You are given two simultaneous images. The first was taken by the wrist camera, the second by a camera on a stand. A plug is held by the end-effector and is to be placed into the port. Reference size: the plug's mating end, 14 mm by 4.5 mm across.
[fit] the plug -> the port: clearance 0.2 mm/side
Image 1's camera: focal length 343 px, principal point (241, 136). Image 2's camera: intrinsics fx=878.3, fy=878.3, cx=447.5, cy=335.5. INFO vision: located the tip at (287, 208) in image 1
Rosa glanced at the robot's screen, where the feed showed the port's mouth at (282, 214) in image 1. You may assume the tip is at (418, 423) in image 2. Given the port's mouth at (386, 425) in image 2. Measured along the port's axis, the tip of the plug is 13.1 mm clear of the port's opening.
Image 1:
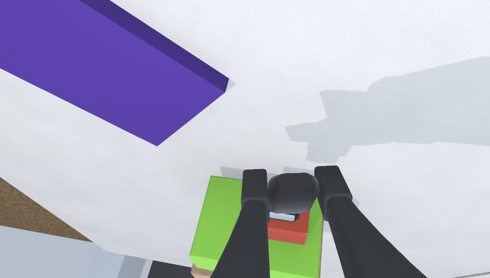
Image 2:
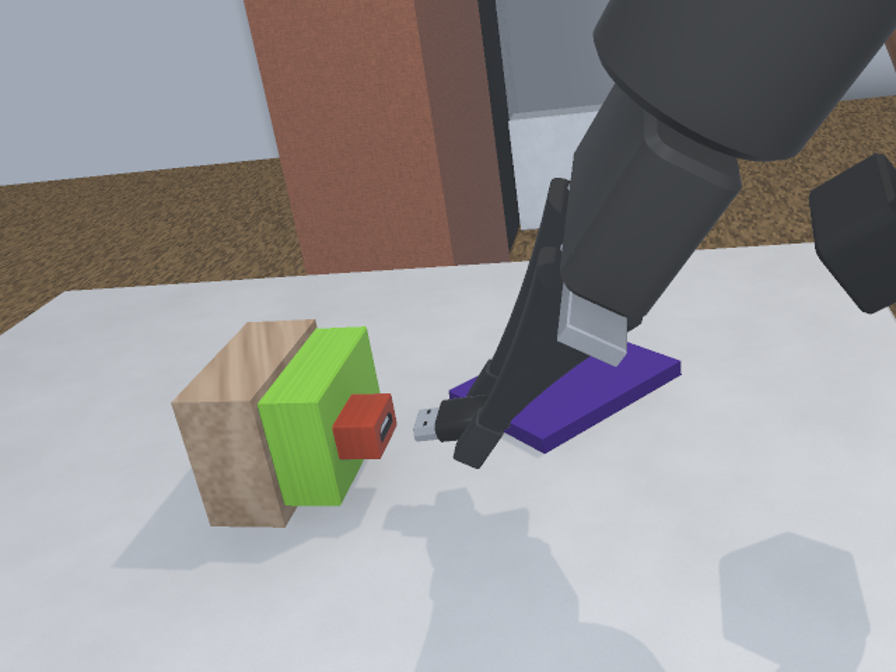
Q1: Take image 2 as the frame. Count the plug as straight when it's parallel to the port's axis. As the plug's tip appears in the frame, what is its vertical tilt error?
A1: Tip tilted down

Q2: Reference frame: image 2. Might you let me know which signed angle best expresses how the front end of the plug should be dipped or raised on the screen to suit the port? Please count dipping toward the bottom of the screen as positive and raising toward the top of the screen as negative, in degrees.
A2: -5°
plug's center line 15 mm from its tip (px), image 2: (457, 419)

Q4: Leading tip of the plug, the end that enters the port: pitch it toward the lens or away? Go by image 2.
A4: Toward the lens

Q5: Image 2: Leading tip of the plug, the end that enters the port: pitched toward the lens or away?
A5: Away
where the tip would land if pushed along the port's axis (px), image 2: (383, 424)
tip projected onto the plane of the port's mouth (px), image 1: (286, 219)
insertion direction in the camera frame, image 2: [-0.97, 0.04, 0.25]
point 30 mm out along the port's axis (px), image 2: (466, 424)

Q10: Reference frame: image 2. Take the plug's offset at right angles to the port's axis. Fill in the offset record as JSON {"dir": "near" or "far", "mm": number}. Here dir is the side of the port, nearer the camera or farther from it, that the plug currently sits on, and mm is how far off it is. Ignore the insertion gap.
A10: {"dir": "near", "mm": 3.1}

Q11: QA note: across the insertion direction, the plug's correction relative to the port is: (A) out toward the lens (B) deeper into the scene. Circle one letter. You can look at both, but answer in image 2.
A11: B
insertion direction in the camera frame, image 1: [0.07, 0.56, 0.83]
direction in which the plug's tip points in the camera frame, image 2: [-0.93, 0.14, 0.34]
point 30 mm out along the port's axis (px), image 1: (284, 184)

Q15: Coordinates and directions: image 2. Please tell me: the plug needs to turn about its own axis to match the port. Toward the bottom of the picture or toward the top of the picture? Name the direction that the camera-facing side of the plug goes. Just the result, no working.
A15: up

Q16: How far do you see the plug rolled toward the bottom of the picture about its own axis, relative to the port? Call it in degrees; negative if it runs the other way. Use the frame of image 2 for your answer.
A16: +11
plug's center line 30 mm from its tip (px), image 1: (294, 185)

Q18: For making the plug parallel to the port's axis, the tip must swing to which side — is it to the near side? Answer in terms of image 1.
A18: yes
